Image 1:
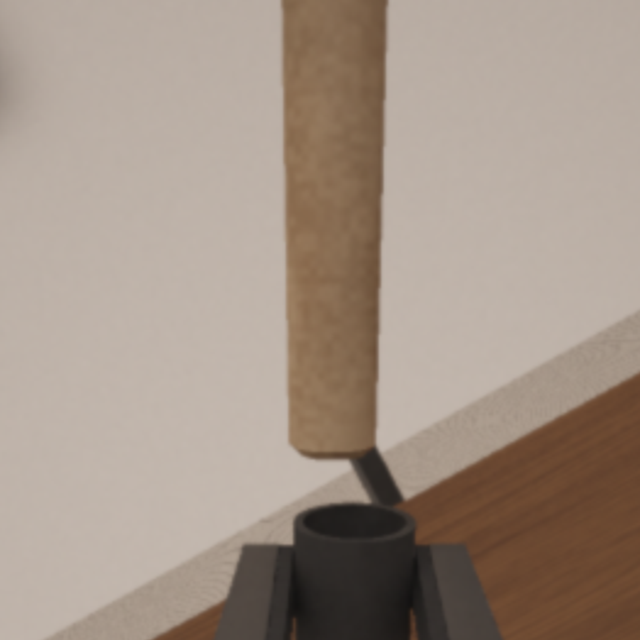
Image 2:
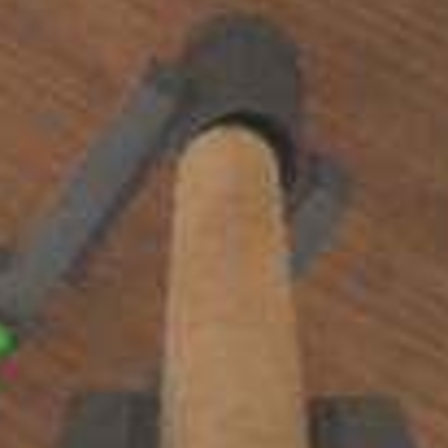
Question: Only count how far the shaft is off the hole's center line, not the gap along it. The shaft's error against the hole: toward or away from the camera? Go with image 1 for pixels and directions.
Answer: Away

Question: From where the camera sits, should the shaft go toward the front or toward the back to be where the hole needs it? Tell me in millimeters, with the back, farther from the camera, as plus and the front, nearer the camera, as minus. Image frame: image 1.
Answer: -2 mm

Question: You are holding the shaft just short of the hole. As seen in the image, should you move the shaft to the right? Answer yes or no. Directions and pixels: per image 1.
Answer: Yes
